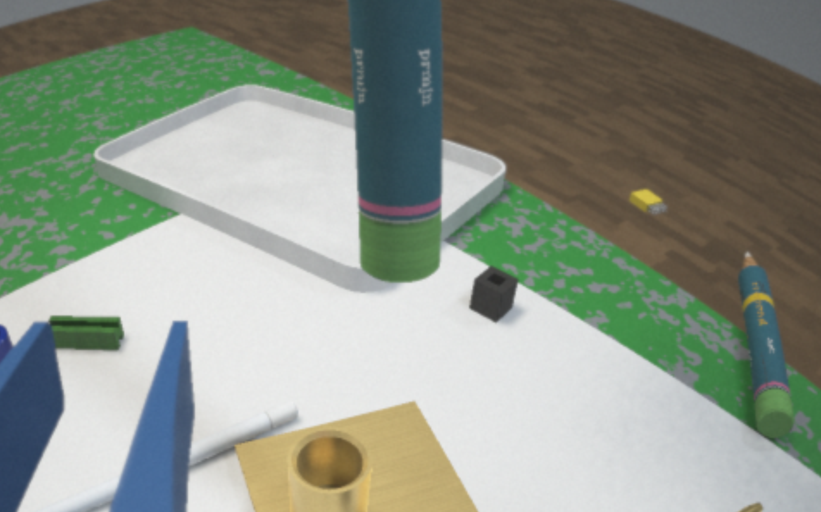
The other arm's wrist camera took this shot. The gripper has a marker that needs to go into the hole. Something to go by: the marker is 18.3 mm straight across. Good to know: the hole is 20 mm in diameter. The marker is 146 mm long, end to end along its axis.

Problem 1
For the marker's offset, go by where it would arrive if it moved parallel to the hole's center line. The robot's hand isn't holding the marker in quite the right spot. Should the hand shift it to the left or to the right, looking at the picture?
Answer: It should shift it to the left.

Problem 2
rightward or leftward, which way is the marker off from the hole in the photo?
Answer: rightward

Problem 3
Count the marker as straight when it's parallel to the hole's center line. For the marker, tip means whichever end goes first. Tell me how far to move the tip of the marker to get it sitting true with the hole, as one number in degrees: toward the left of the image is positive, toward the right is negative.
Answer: 4°

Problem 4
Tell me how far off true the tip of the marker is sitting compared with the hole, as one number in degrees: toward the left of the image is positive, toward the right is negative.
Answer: -4°

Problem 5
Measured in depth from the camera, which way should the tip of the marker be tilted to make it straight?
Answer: Away from the camera

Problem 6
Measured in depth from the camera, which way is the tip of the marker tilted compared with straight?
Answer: Toward the camera

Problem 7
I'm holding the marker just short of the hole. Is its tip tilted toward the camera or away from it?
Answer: Toward the camera.
